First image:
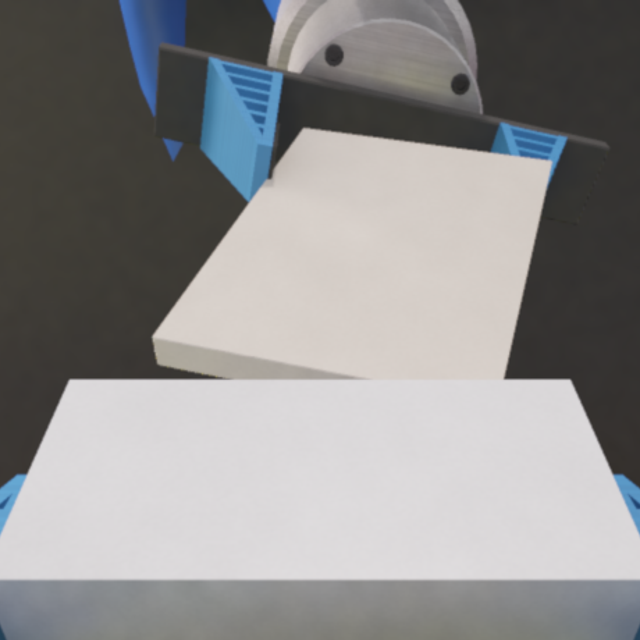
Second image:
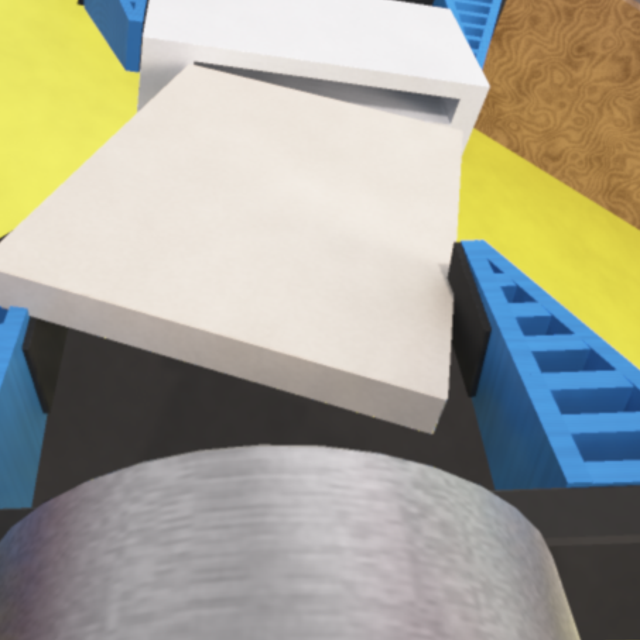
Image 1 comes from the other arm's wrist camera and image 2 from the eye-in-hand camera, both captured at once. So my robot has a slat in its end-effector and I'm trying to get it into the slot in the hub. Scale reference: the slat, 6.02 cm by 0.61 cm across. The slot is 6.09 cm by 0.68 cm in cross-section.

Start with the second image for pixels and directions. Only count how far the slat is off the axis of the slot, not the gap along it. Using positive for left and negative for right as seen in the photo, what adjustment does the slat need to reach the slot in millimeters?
-2 mm
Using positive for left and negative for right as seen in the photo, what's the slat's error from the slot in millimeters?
+2 mm
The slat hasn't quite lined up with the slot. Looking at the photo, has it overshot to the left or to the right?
It has overshot to the left.
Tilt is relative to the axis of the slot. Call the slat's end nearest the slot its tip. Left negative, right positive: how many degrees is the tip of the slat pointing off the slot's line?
13°
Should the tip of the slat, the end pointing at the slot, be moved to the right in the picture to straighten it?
No
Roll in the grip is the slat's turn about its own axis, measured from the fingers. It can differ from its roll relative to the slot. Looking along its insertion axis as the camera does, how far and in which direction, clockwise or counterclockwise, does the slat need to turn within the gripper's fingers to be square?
It needs to turn 12° counterclockwise in the fingers.
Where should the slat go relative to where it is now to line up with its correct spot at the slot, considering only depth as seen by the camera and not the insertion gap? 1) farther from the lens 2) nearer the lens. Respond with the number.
1
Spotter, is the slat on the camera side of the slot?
Yes
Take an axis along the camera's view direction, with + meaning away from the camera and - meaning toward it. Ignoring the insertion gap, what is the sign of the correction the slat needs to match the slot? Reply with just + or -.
+
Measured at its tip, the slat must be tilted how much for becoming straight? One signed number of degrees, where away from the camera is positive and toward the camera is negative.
-13°
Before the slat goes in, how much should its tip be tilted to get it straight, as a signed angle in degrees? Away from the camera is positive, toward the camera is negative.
-13°
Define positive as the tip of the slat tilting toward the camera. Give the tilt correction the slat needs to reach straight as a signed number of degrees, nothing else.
13
